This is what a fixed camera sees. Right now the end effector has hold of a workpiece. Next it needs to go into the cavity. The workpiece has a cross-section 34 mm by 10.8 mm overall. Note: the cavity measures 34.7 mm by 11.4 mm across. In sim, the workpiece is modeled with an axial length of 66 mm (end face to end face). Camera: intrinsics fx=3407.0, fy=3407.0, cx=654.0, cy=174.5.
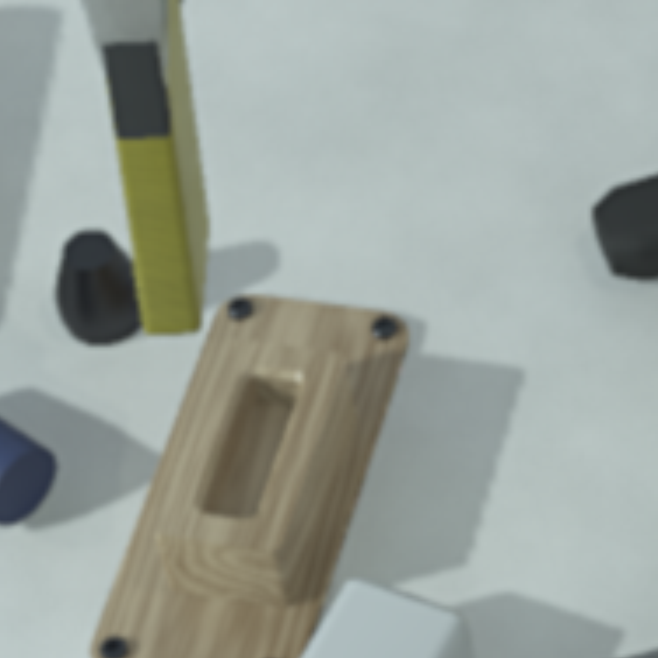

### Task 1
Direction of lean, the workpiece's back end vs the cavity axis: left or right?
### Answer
right

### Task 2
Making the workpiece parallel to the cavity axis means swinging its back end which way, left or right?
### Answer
left

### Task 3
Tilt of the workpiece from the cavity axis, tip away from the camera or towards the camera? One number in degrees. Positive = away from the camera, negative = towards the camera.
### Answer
-9

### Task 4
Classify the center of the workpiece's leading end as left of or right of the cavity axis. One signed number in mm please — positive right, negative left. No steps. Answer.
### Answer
-6.2

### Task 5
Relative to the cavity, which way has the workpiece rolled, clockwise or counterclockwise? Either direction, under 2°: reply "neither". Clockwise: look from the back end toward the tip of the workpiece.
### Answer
counterclockwise

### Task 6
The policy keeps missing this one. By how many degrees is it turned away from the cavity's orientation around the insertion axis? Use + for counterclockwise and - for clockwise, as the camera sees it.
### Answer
15°

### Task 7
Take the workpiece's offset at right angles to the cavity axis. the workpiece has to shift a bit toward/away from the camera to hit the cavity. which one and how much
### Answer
toward, 5.5 mm

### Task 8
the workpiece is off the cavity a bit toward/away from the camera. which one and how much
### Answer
away, 5.5 mm

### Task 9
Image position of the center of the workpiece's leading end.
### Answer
(178, 279)

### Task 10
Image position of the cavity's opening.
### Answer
(250, 441)

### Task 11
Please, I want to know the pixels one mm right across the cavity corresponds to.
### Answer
5.1

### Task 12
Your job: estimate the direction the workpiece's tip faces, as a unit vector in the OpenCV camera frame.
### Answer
[0.02, 0.78, 0.62]

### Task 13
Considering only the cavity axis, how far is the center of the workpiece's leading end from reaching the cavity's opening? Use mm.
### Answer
46.4 mm

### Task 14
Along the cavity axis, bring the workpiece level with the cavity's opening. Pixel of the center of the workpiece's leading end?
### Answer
(215, 428)

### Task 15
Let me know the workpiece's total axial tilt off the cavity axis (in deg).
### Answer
10
